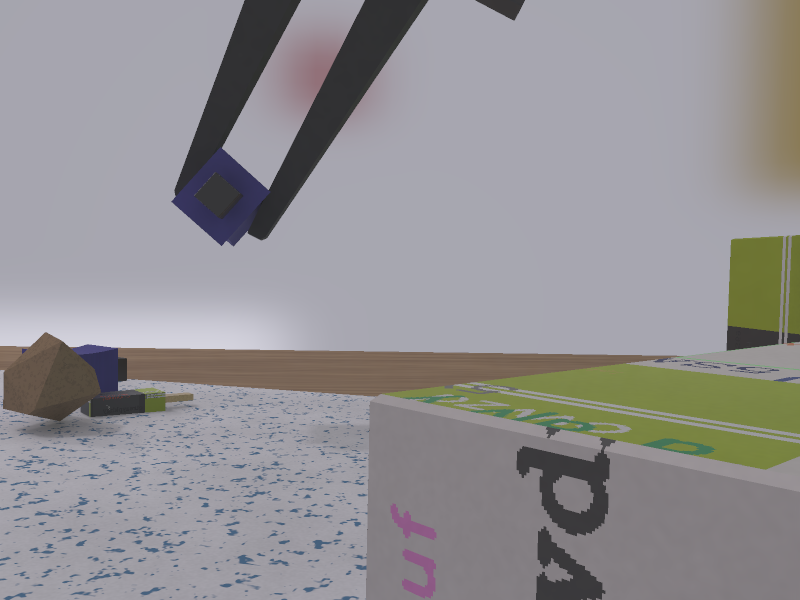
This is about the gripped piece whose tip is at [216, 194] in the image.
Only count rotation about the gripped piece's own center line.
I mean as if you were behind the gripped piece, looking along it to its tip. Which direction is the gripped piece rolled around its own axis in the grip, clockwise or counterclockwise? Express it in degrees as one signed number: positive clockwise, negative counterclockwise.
-15
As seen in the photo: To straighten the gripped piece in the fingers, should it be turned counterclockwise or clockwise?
counterclockwise
